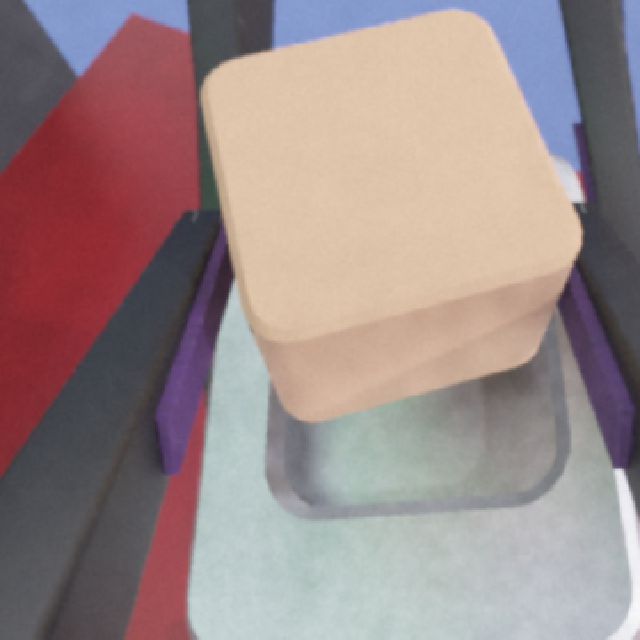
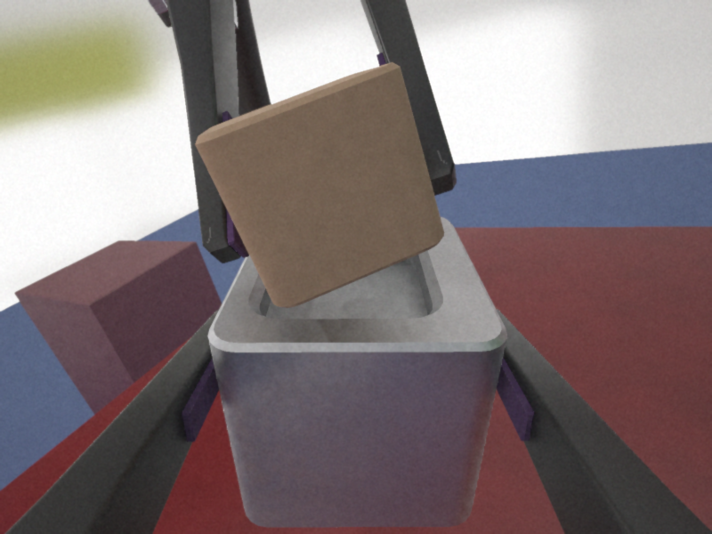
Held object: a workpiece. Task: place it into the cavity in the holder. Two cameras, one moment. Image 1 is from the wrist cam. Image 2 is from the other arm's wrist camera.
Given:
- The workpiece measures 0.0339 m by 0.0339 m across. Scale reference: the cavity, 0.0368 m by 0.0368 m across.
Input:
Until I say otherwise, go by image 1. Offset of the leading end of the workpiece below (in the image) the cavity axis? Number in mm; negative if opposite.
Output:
-7.9
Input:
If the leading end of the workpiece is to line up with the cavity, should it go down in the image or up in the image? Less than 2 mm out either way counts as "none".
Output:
down
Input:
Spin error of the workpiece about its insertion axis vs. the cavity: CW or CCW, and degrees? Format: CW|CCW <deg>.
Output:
CCW 15
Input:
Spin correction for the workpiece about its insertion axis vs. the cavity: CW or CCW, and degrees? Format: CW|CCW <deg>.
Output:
CW 15
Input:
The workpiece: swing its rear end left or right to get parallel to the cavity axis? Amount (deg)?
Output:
left, 18 degrees
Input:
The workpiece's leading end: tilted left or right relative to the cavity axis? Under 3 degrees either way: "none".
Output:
left
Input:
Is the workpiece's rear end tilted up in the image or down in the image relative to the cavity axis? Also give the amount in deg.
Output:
down, 3 degrees
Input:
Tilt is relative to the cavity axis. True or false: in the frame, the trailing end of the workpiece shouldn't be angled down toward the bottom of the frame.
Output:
True
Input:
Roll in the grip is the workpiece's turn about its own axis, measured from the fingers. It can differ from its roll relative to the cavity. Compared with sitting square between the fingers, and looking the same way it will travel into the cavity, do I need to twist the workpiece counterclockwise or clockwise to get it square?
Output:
clockwise
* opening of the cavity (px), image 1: (406, 351)
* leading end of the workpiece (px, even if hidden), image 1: (383, 270)
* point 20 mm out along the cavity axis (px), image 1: (353, 293)
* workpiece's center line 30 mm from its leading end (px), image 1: (379, 156)
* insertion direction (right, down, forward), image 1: [0.36, 0.56, 0.75]
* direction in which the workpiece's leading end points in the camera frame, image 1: [0.04, 0.56, 0.83]
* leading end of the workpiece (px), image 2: (346, 248)
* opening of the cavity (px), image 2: (347, 268)
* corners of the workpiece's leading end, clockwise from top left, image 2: (270, 253), (391, 203), (447, 241), (280, 313)
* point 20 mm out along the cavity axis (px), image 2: (345, 186)
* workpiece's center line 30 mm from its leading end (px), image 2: (291, 104)
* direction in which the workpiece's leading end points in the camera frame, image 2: [0.32, 0.85, 0.41]
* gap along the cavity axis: 9.0 mm
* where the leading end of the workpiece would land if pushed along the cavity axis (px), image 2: (346, 285)
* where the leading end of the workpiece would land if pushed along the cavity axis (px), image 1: (404, 297)
